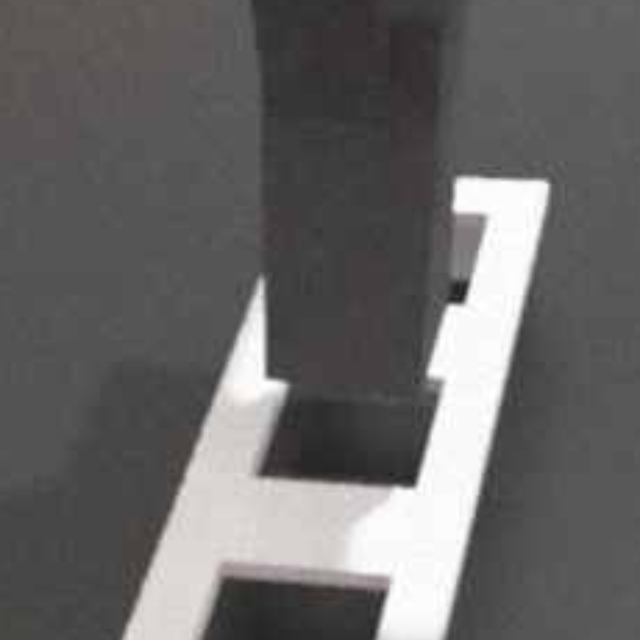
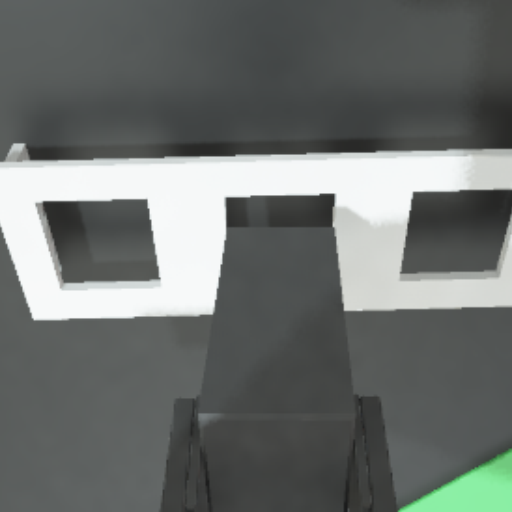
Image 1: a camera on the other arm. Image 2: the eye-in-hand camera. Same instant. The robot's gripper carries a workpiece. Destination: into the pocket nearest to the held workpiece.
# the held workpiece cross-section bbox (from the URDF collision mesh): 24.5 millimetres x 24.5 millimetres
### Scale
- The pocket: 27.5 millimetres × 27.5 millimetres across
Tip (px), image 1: [357, 347]
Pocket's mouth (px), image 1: [350, 426]
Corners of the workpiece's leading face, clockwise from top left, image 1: [302, 294], [442, 314], [415, 403], [269, 380]
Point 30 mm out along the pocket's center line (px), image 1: [331, 278]
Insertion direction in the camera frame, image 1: [0.08, 0.69, 0.72]
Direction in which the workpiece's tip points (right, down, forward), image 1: [-0.04, 0.71, 0.70]
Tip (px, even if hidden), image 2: [280, 272]
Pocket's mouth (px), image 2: [280, 242]
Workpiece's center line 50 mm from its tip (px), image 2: [278, 412]
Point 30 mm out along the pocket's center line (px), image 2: [285, 317]
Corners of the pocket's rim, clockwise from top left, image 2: [223, 196], [336, 193], [330, 283], [230, 285]
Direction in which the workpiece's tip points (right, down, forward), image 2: [0.02, -0.63, 0.77]
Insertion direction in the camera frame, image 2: [-0.03, -0.72, 0.70]
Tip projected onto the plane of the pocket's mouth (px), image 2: [278, 233]
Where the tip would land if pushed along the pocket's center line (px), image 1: [366, 425]
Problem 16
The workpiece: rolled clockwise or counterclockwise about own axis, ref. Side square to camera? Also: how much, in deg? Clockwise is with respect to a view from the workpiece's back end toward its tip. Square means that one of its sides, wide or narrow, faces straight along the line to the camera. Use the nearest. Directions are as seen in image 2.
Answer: Counterclockwise, 1 deg
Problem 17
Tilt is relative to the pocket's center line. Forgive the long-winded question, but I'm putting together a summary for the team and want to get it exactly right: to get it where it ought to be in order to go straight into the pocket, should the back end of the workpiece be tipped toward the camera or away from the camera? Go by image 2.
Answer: Away
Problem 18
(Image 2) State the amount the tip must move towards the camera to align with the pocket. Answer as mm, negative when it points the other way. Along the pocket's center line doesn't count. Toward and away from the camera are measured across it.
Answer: -2.7
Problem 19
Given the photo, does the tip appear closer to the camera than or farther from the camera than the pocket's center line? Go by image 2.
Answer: Closer
